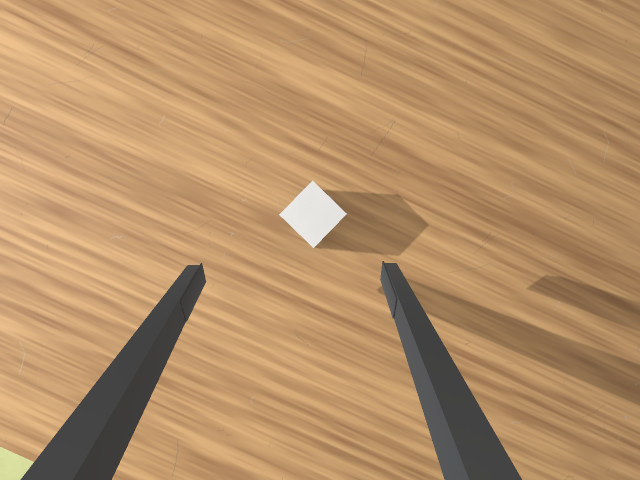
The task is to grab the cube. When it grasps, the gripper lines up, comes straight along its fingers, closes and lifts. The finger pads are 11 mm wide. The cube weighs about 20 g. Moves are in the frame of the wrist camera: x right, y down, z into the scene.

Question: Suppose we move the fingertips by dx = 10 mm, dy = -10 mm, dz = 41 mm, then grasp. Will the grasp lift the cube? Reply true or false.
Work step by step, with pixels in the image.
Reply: Open fingertips: (244, 250) and (384, 249)
Their height above the table: 12 mm
Way in: clear.
The fingers overlap it by 7 mm from their tips.
They meet a corner or a slope.
That's too steep for friction to hold.
Answer: false

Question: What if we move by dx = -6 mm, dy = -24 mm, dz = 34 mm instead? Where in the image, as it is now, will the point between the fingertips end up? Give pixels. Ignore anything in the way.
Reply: (287, 227)

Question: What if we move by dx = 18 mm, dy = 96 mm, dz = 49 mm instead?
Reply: (327, 409)

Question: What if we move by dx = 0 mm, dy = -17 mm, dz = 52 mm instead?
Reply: (299, 238)

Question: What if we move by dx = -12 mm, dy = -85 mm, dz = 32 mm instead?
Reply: (277, 125)
